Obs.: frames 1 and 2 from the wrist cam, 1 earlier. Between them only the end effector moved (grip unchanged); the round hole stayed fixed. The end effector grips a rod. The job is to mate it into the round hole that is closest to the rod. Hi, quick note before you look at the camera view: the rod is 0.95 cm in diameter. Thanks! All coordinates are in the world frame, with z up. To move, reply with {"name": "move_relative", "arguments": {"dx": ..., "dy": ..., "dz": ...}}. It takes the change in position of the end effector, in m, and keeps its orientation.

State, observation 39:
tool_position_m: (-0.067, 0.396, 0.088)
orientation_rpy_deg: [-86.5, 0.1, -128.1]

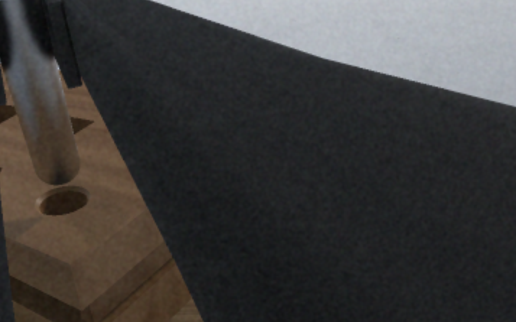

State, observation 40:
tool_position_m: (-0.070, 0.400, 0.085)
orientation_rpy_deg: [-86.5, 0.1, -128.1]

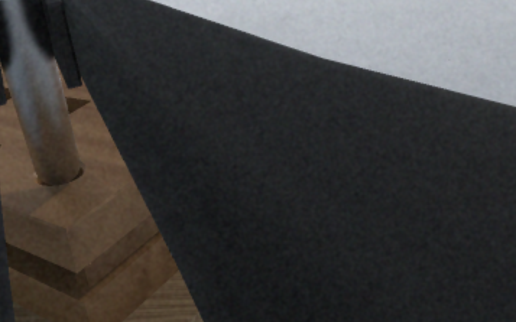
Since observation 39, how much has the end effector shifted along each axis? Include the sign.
(-0.003, 0.004, -0.003)

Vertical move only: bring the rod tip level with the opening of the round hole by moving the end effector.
{"name": "move_relative", "arguments": {"dx": 0.000, "dy": 0.000, "dz": -0.003}}

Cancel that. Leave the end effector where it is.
{"name": "move_relative", "arguments": {"dx": 0.000, "dy": 0.000, "dz": 0.000}}
